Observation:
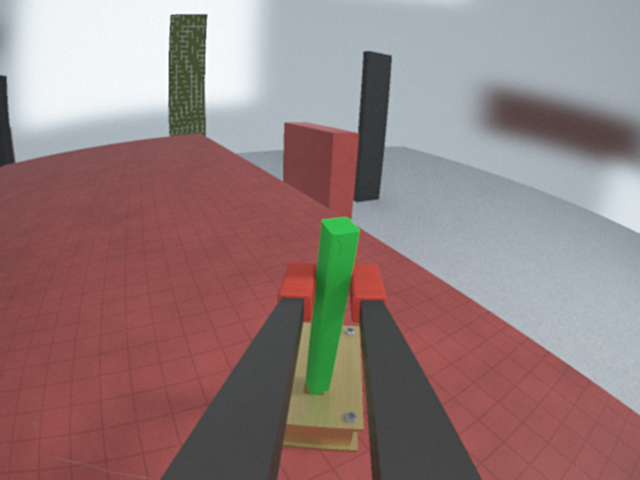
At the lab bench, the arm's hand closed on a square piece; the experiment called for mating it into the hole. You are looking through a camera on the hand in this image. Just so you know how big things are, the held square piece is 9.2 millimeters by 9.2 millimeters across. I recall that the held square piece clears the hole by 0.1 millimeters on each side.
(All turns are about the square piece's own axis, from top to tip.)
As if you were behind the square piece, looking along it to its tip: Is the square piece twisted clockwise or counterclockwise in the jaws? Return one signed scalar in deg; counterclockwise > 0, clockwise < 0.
25
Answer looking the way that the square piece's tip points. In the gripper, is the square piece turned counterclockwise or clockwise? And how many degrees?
Counterclockwise, 25°
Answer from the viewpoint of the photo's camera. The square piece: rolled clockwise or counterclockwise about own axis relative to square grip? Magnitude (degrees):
Counterclockwise, 25°
